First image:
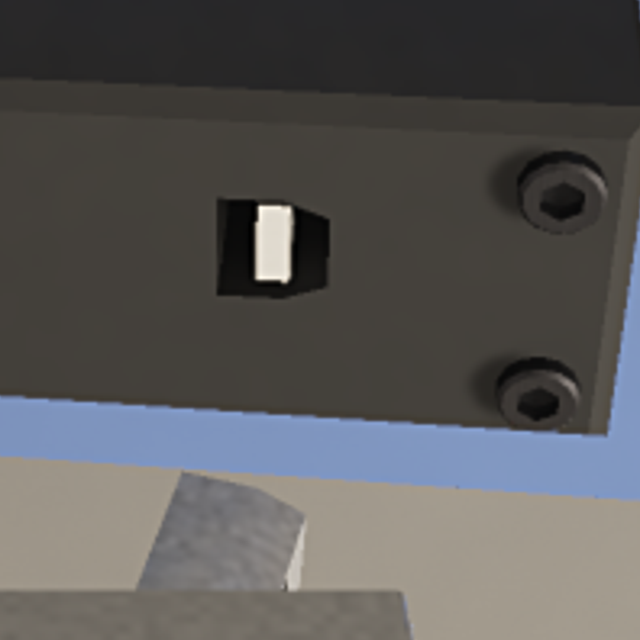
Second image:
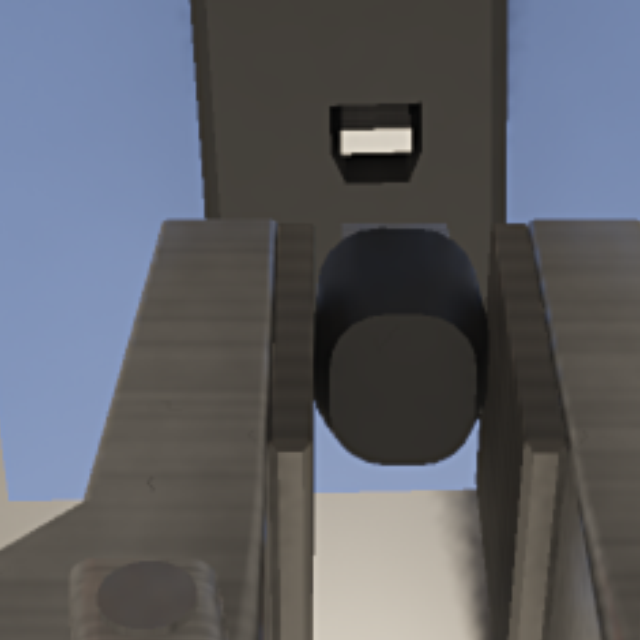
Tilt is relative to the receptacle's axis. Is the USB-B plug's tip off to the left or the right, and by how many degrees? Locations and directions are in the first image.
The right, 9.6°
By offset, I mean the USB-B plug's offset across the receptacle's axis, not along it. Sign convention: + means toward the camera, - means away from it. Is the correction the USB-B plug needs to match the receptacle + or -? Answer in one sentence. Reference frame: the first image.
The correction is -.
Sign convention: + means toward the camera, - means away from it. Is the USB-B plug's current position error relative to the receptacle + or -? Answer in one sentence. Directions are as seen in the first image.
The error is +.
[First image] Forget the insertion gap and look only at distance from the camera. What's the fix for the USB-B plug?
Move it away from the camera.
